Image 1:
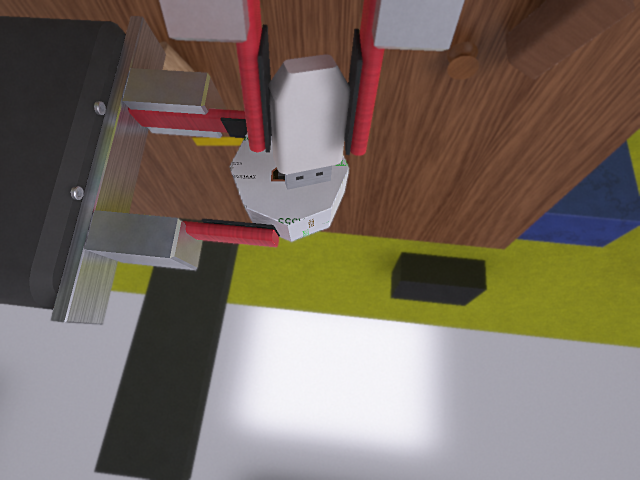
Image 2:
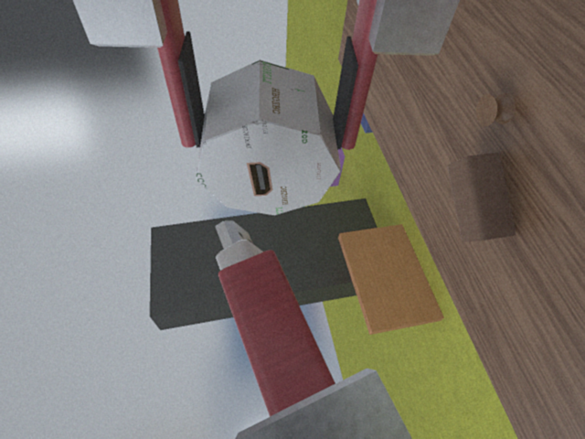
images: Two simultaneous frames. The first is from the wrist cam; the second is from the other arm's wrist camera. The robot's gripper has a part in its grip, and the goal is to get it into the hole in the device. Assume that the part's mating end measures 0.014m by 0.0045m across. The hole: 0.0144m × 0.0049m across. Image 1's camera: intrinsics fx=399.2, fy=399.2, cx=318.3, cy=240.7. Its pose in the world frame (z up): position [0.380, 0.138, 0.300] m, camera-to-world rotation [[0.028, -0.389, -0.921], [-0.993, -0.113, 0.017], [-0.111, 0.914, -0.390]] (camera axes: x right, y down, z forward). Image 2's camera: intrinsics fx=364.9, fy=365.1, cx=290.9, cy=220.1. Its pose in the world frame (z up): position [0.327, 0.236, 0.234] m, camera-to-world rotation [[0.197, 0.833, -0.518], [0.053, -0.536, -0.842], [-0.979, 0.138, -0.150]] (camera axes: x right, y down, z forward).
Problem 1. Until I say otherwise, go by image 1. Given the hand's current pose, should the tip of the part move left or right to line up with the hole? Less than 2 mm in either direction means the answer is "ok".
left
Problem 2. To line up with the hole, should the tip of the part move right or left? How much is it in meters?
left, 0.0043 m
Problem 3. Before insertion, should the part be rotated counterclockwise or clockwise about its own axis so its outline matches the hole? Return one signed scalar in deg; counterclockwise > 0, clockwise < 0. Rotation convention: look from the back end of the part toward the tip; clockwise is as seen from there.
-18
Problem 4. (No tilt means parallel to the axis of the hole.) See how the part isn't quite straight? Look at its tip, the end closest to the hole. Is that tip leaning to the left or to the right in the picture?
Left
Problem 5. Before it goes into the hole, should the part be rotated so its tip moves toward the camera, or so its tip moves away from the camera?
It should be rotated so its tip moves away from the camera.
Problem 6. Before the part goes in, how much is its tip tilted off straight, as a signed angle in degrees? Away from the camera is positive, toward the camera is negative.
-21°
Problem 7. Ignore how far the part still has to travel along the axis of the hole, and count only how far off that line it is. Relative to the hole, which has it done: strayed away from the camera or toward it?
toward
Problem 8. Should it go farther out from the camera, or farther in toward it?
Farther out from the camera, 8.7 mm.
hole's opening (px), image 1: [293, 173]
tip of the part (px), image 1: [307, 180]
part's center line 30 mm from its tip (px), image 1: [309, 96]
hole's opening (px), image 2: [260, 179]
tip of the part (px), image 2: [233, 230]
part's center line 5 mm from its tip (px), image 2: [239, 244]
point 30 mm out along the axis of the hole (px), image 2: [260, 274]
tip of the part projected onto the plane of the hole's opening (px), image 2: [235, 192]
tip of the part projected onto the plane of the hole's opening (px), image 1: [307, 195]
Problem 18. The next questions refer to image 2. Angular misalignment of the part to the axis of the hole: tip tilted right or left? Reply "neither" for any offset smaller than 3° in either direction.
left
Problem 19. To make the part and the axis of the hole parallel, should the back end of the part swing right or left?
left
